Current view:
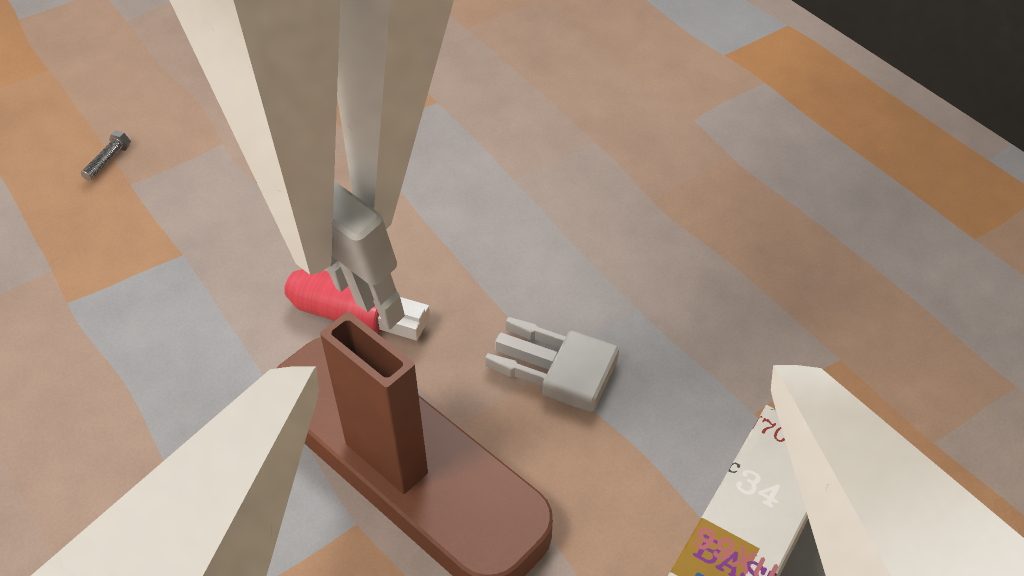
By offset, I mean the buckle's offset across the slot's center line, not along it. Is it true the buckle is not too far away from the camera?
Yes
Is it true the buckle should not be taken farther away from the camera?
No
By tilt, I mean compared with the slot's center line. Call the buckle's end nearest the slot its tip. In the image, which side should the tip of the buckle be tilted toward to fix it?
Left
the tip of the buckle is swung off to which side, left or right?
right
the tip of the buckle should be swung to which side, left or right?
left
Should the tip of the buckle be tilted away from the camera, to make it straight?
No
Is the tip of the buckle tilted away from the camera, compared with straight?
Yes
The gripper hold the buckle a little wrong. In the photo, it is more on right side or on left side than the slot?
Right side
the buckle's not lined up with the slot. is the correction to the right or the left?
to the left
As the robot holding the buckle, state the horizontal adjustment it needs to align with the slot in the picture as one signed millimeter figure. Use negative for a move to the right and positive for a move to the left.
+3 mm
